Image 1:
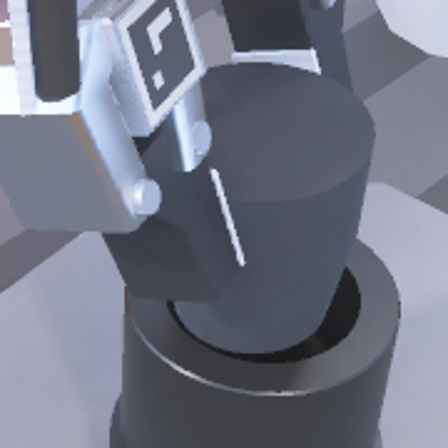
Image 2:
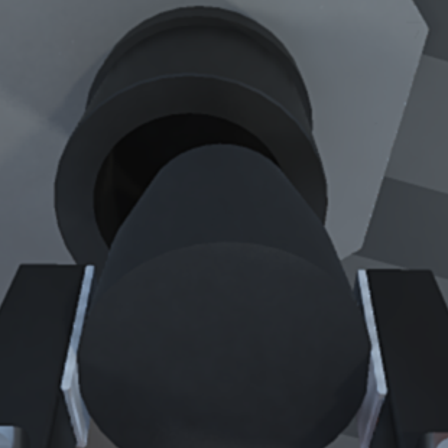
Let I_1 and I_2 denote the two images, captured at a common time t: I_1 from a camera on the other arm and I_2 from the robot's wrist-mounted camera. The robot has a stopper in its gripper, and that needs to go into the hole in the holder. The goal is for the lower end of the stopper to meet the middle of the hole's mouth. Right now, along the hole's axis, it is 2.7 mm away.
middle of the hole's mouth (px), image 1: x=262, y=292
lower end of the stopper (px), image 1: x=250, y=298
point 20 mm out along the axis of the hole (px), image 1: x=272, y=203
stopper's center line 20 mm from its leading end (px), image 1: x=254, y=208
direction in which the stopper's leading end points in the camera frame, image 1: [0.03, 0.75, 0.66]
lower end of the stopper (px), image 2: x=220, y=213
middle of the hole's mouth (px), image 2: x=191, y=205
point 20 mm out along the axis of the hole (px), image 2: x=184, y=269
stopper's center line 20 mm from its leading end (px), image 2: x=222, y=286
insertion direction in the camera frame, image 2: [-0.01, -0.28, 0.96]
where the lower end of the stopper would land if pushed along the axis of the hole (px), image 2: x=220, y=206
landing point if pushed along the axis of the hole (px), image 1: x=249, y=310
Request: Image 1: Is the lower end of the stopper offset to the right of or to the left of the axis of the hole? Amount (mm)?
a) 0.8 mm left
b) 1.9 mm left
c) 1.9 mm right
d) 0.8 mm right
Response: b
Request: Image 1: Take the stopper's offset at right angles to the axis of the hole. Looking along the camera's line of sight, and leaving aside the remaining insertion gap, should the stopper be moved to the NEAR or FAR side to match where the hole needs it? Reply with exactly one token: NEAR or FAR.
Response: FAR
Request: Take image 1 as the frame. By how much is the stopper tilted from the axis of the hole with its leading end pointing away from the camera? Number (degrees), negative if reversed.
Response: 0
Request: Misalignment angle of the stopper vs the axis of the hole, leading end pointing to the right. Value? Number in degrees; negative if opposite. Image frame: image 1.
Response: 3
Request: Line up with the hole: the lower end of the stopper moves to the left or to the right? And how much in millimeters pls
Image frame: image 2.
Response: left, 5.1 mm
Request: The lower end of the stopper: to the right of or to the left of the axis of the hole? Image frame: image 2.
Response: right
